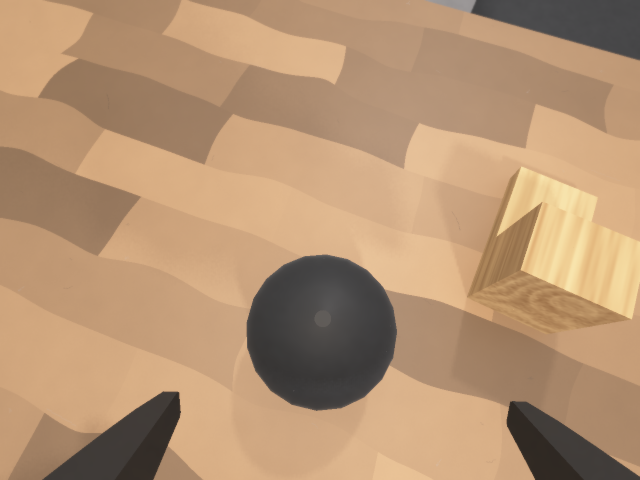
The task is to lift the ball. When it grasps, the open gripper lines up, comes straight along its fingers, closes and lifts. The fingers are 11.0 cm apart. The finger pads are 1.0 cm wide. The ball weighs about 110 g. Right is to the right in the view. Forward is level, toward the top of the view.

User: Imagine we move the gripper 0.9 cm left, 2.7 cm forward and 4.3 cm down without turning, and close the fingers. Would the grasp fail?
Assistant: No.

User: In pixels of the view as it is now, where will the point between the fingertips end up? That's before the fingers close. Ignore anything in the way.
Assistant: (317, 336)

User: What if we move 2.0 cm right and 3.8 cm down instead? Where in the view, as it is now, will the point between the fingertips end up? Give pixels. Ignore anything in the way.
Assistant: (383, 399)

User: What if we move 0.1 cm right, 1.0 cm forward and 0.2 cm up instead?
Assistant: (346, 373)

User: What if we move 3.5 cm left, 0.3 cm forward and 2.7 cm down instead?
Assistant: (252, 393)

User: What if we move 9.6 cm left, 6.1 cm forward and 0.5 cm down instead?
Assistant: (99, 238)

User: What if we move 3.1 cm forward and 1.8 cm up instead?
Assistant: (346, 305)

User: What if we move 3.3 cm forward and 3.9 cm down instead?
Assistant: (336, 322)

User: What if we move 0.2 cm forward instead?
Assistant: (344, 399)

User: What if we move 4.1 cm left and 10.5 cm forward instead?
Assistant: (242, 139)
